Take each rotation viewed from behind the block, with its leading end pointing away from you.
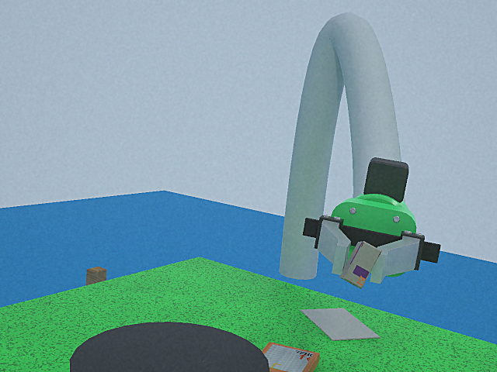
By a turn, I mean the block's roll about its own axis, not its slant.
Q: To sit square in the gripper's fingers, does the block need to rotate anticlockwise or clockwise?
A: clockwise

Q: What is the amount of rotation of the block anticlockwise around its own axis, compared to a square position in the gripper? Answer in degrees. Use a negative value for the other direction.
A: 16.9
